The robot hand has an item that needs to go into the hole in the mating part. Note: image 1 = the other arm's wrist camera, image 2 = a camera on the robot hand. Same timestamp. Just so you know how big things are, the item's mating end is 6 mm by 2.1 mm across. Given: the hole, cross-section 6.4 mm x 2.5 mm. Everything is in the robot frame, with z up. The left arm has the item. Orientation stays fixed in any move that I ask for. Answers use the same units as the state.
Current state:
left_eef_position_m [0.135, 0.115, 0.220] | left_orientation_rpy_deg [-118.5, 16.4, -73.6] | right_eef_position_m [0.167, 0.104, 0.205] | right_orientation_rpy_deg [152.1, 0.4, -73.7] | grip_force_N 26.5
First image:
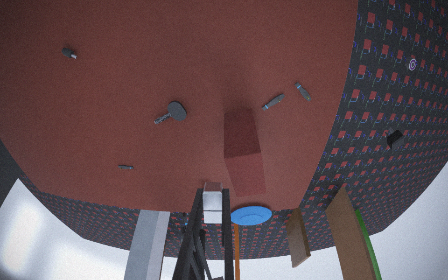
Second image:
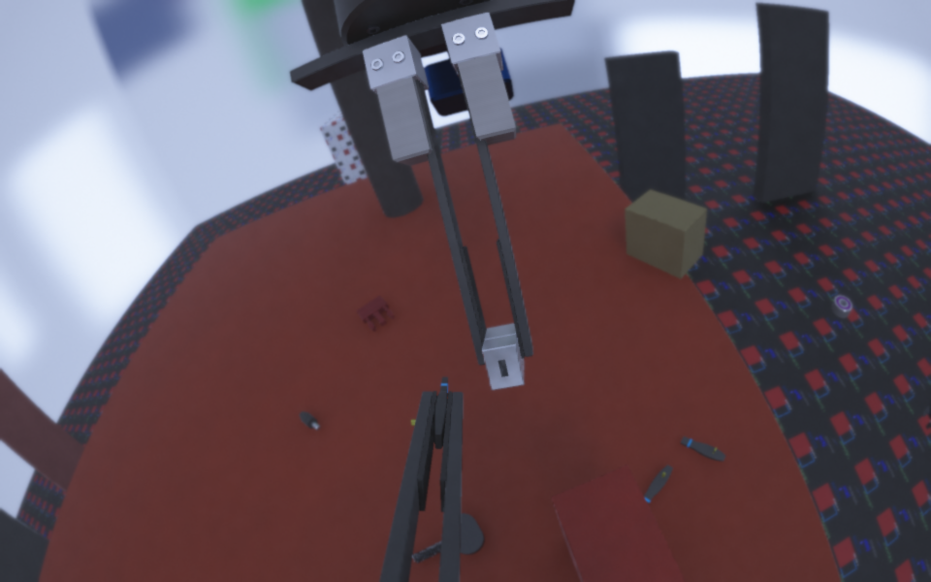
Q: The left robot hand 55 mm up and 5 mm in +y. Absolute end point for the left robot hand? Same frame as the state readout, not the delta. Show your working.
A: Now at [0.135, 0.115, 0.220]
Move by [0.000, 0.005, 0.055]
x: 0.135 + 0.000 = 0.135
y: 0.115 + 0.005 = 0.120
z: 0.220 + 0.055 = 0.275
Answer: [0.135, 0.120, 0.275]
